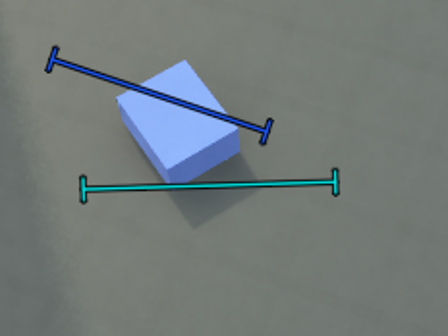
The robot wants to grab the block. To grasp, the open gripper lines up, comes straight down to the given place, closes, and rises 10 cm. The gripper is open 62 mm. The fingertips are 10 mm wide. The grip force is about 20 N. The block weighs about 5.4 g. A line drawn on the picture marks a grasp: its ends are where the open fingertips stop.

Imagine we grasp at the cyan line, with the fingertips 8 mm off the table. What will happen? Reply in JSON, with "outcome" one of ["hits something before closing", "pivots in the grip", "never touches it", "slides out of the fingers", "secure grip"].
{"outcome": "slides out of the fingers"}
